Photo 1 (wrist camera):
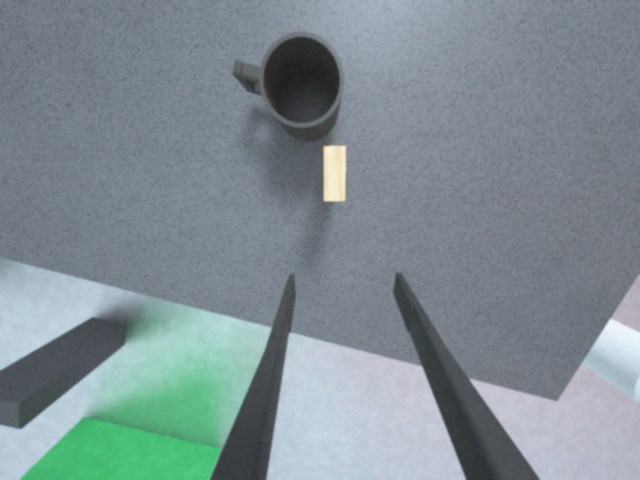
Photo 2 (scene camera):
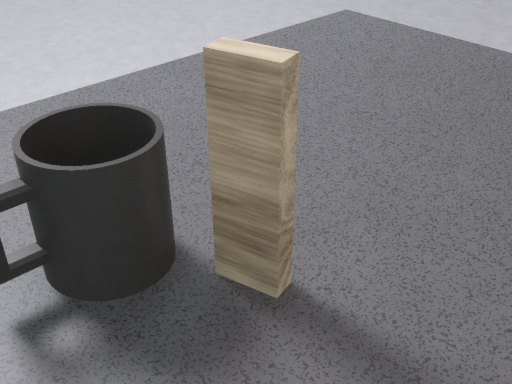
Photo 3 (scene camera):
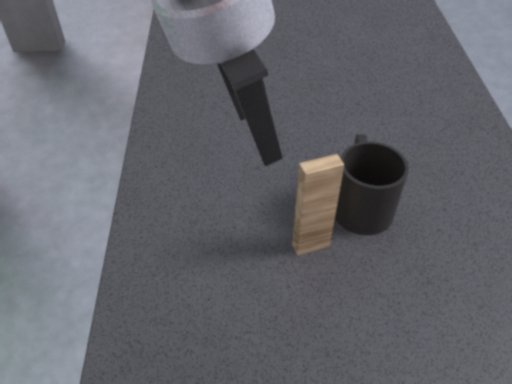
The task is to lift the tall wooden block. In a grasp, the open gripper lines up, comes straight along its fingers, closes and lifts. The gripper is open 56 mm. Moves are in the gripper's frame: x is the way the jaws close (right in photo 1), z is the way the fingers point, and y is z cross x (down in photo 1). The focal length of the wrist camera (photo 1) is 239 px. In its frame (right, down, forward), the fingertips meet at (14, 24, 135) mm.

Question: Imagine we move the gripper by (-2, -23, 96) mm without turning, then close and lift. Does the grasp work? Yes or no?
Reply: Yes
